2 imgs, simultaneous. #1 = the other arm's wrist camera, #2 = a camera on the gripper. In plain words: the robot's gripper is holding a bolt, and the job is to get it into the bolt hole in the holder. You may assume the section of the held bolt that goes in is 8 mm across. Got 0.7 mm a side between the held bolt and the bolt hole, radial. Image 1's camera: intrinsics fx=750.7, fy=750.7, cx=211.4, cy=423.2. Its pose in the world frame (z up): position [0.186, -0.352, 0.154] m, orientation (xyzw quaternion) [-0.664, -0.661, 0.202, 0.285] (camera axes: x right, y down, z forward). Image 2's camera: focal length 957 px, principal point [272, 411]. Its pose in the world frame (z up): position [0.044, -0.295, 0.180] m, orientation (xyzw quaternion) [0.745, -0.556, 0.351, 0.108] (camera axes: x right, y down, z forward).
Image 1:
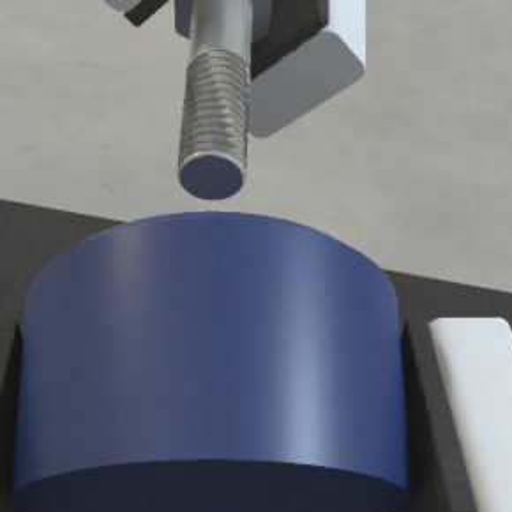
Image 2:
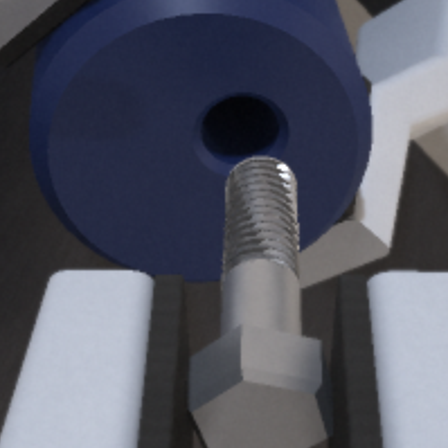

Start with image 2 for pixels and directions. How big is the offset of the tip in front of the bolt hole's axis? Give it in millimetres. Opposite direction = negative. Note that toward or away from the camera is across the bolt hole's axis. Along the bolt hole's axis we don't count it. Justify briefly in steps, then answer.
Image 2: tip at [261, 183], bolt hole at [240, 136]
Image 1: tip at [211, 178], bolt hole at [207, 280]
Let g be the gap along the axis, d the offset away from image 2's camera, and s the offset to the right in image 2
s ≈ 1.3 mm
In image 2 it looks 5.4 mm out along the axis: 0.55 g + 0.84 d - 0.01 s = 5.4
In image 1 it looks 11.4 mm out along the axis: 0.88 g - 0.28 d + 0.4 s = 11.4
Solving: g = 11.9 mm, d = -1.4 mm
So: +1.4
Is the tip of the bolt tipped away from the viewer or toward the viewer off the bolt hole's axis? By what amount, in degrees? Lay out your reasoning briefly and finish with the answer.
If it were straight, the bolt would be seen about 36° from end-on
It's seen about 38° from end-on
Its tail end leans 38 - 36 = 2° away from the viewer, so its tip points toward the viewer
So: Toward, 2°
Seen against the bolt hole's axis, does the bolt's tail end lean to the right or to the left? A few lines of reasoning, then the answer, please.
Tip at [261, 183]
30 mm back along its center line: [260, 391]
If it were straight, that would be at [298, 381]
The difference has a component of 39.3 px to the left
At about 11.04 px/mm, that's 39.3 / 11.04 = 3.6 mm
Its tail end leans asin(3.6 / 30) = 7° that way, so its tip points to the right
So: Left
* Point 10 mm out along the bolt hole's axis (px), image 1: [207, 203]
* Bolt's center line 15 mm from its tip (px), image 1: [217, 83]
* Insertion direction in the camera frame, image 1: [0.00, 0.95, -0.31]
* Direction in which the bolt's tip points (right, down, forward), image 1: [-0.05, 0.91, -0.41]
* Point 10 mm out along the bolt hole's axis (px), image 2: [249, 186]
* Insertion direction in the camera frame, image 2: [-0.12, -0.75, 0.65]
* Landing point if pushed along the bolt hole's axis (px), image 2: [249, 124]
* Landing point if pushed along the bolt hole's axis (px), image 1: [211, 272]
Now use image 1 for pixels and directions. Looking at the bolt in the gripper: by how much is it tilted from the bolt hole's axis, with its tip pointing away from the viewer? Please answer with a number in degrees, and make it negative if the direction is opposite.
-6
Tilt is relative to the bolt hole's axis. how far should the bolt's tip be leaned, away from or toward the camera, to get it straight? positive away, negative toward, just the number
+6°
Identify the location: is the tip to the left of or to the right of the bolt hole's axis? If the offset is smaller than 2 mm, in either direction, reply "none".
none
